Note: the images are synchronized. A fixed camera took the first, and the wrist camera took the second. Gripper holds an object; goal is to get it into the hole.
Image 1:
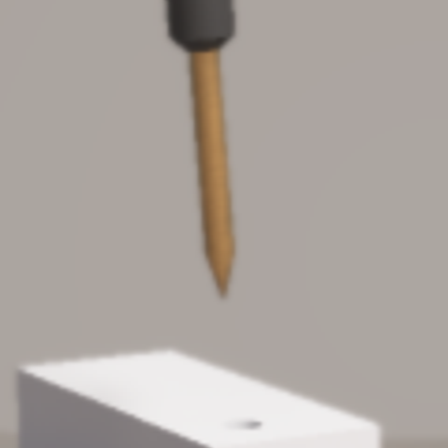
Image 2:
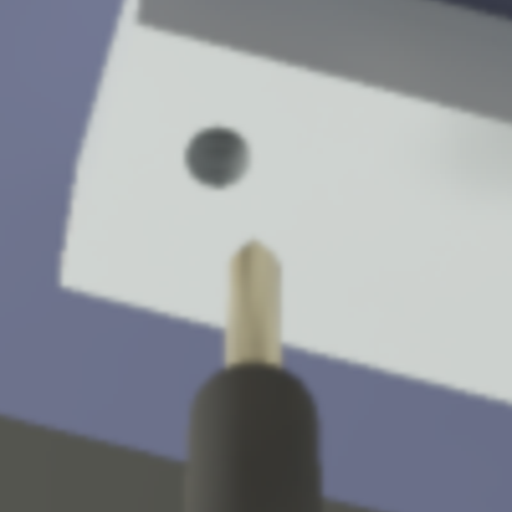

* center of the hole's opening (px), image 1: (241, 424)
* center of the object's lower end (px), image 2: (254, 241)
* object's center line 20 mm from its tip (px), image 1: (212, 157)
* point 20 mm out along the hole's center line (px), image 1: (241, 283)
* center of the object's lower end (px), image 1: (223, 297)
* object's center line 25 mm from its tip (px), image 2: (253, 356)
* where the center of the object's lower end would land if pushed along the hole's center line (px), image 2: (255, 154)
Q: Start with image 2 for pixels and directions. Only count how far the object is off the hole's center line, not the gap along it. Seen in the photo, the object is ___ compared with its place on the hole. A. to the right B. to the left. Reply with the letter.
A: A
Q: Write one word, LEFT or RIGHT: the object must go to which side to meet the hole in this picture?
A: LEFT
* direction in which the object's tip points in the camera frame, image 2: [0.02, -0.24, 0.97]
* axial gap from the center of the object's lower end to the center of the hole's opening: 17.7 mm
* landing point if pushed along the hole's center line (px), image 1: (223, 421)
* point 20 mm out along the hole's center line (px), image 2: (213, 256)
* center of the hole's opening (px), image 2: (218, 157)
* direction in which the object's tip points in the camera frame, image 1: [0.06, 0.97, 0.23]
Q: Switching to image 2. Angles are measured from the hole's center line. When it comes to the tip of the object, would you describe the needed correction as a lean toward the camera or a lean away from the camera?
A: Toward
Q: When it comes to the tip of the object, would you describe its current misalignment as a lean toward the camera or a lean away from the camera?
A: Away
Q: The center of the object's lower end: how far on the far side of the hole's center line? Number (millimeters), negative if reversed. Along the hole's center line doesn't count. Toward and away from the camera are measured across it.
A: -0.4
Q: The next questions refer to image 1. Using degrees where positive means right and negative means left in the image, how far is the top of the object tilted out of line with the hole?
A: -4.4°
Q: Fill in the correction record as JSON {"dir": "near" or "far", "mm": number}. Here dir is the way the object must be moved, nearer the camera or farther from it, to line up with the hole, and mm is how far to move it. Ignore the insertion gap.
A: {"dir": "near", "mm": 2.2}
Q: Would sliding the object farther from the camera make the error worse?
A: Yes
